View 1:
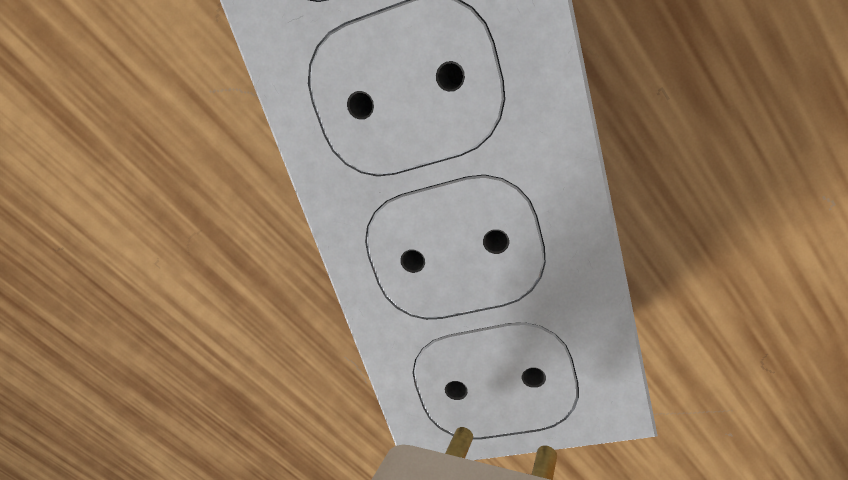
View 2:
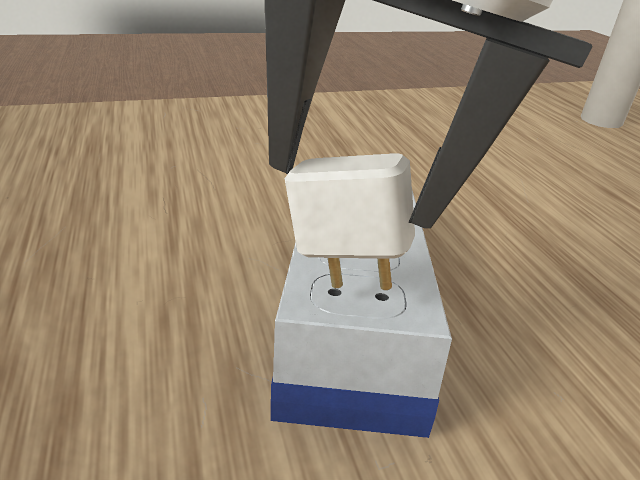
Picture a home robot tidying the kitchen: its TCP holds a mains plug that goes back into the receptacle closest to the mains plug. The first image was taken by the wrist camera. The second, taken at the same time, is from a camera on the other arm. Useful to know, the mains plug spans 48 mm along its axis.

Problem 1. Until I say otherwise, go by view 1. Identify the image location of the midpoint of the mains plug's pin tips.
(505, 442)
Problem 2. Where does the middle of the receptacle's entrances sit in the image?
(494, 384)
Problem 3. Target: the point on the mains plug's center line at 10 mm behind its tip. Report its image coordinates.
(494, 474)
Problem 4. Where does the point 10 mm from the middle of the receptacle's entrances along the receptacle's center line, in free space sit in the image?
(493, 411)
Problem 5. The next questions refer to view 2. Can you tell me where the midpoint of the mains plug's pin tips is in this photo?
(361, 287)
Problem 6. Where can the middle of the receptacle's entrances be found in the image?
(358, 294)
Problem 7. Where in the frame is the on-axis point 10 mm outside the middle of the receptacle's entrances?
(360, 273)
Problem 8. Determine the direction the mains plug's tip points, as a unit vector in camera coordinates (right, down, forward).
[0.14, 0.91, 0.39]
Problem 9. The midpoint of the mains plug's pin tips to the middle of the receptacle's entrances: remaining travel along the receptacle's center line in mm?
9 mm
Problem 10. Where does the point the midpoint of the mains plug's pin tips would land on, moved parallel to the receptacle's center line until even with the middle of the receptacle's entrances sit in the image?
(358, 307)
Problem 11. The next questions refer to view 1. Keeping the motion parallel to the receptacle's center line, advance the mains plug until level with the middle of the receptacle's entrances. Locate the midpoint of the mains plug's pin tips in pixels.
(505, 415)
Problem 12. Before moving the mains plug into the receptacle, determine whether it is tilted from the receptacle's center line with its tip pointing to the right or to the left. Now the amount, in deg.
12.7° right
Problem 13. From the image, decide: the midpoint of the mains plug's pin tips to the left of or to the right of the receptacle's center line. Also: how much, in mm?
3 mm right
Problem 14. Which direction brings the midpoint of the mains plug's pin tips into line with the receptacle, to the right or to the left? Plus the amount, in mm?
3 mm left
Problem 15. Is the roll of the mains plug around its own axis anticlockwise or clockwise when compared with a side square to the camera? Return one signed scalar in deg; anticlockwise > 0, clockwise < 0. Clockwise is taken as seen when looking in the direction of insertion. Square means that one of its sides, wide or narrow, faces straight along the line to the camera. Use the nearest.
13.6
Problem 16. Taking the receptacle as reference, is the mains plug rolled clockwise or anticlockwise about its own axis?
clockwise
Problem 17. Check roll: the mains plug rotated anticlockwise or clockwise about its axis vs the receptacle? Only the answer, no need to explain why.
clockwise
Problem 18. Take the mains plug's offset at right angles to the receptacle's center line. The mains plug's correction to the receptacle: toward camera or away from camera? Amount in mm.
Toward camera, 9 mm.
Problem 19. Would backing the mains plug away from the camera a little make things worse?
Yes
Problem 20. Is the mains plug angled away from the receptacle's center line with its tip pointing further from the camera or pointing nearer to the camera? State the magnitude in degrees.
0.4° nearer
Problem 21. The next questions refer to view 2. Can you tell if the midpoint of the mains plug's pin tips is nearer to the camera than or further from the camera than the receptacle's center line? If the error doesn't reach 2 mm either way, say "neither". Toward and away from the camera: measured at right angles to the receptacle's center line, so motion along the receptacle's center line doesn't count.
nearer
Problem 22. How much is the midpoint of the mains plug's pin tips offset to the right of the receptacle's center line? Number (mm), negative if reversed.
1
